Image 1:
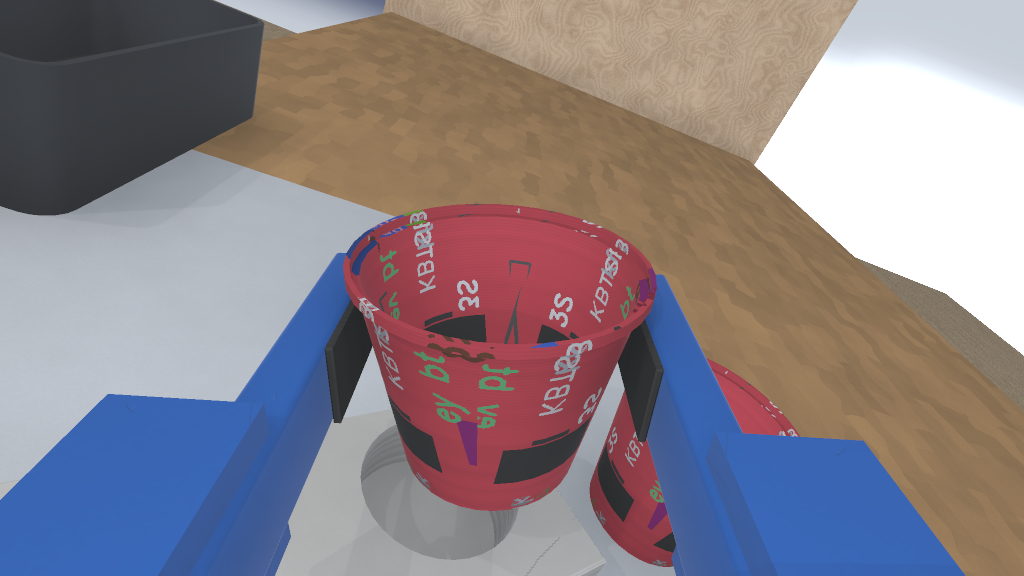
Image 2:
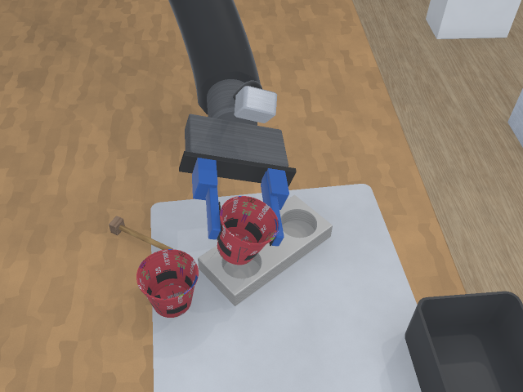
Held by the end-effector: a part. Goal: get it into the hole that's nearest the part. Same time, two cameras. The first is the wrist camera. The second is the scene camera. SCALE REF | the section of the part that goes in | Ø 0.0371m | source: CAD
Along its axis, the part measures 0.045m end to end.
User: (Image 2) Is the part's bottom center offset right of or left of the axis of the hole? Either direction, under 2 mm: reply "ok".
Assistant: left
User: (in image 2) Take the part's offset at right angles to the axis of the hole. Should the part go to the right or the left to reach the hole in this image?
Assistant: The right
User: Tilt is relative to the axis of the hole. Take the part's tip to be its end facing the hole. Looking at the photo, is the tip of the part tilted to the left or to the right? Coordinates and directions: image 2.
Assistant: To the left.
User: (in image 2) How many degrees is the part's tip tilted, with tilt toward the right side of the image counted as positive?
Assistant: -17°
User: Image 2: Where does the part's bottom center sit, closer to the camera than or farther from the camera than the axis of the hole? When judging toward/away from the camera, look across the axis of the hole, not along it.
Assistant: farther
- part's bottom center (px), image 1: x=490, y=440
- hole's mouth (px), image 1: x=443, y=480
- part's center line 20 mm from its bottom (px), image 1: x=494, y=368
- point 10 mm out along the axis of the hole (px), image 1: x=455, y=453
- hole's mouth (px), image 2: x=241, y=261
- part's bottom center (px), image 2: x=235, y=248
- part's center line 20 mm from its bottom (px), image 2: x=242, y=236
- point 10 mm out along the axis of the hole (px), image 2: x=241, y=255
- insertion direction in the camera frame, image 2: [-0.02, 0.68, 0.73]
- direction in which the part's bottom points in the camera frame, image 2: [-0.31, 0.65, 0.69]
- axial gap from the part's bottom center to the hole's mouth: 19.2 mm
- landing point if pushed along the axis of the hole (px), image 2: x=236, y=260
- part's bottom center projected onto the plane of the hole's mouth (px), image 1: x=463, y=492
